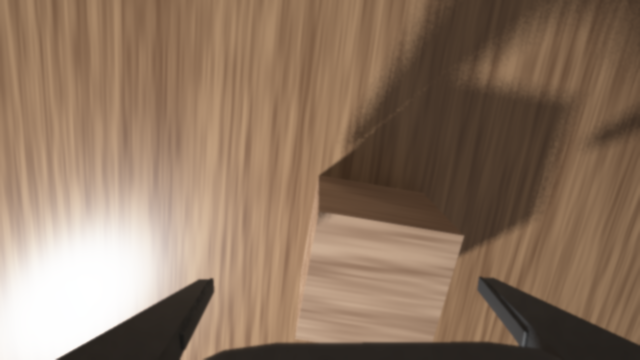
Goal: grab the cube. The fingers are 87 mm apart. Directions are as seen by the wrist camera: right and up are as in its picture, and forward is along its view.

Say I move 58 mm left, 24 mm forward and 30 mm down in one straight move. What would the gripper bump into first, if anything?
The cube
